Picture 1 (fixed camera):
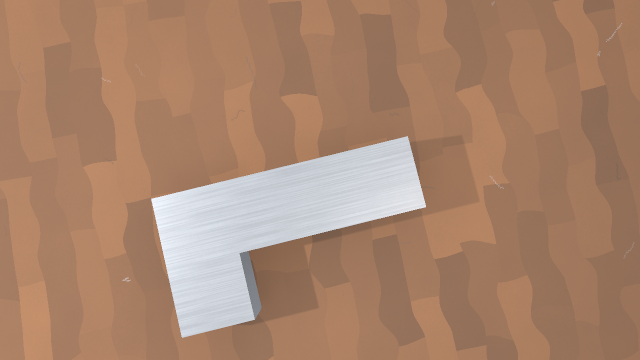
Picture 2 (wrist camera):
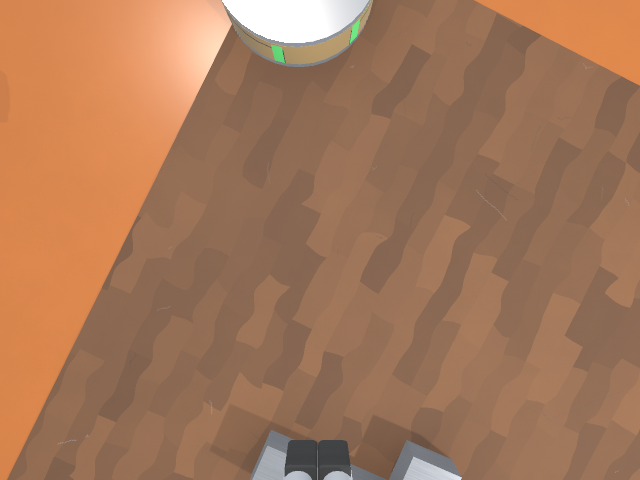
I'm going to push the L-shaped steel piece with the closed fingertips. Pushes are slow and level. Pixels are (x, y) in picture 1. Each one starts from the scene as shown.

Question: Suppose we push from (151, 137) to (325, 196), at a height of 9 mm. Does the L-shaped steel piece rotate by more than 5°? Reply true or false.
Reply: true

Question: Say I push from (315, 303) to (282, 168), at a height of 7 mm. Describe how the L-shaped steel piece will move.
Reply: It slides, and turns counterclockwise by about 25° (seen from above).

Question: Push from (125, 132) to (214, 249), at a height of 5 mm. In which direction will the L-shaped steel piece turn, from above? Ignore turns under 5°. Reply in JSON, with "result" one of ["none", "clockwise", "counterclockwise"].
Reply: {"result": "counterclockwise"}

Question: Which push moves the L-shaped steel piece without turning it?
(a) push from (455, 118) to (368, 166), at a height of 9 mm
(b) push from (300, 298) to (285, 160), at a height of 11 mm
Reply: (a)

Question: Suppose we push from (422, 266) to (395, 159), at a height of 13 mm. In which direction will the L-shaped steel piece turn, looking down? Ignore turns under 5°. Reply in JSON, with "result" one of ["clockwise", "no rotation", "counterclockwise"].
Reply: {"result": "counterclockwise"}

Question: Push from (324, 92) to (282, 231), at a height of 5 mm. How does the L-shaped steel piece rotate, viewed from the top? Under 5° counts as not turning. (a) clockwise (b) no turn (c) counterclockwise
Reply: a
